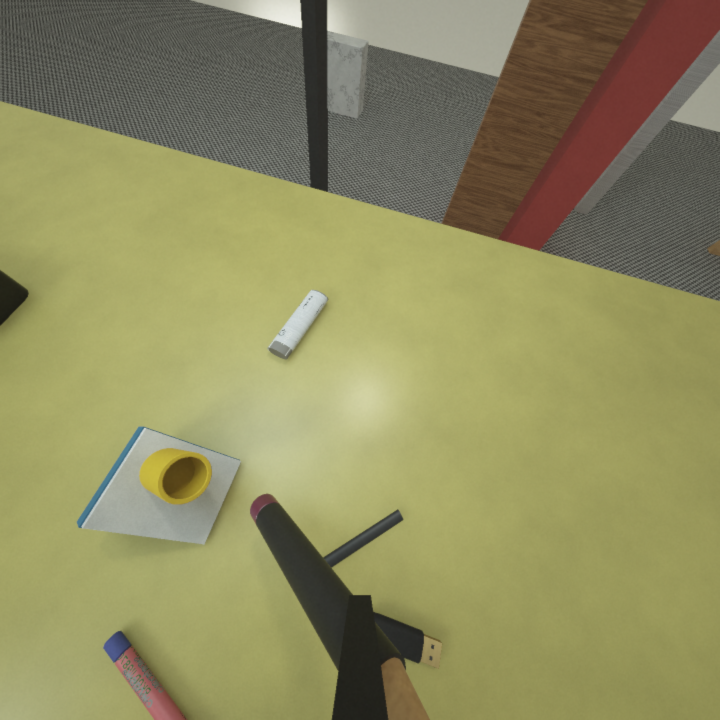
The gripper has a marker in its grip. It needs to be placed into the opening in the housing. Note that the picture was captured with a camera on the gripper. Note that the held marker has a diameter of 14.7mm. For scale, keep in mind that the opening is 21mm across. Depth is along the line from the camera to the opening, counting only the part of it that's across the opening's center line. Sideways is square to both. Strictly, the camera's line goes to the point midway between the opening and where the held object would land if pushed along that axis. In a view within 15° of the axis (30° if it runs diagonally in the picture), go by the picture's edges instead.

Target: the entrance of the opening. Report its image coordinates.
(186, 477)
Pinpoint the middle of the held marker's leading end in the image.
(263, 506)
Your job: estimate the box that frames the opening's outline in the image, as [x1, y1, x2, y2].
[163, 457, 207, 499]
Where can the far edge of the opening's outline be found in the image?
(204, 484)
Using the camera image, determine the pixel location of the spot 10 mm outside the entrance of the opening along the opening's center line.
(192, 480)
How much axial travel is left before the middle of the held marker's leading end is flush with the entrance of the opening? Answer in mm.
19.8 mm
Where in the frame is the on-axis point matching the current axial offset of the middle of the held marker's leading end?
(199, 482)
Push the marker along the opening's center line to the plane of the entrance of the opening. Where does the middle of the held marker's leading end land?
(246, 500)
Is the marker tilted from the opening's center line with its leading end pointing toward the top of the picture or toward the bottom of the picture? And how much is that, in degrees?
up, 15 degrees
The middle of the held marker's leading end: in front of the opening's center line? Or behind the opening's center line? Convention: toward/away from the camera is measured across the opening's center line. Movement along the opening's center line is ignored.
behind
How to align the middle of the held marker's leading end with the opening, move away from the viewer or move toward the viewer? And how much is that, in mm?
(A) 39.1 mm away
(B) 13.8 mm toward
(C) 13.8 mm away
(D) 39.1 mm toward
D
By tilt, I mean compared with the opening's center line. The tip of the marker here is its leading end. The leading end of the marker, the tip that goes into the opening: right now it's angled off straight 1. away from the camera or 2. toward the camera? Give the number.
1
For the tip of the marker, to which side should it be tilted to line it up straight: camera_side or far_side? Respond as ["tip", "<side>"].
["tip", "camera_side"]
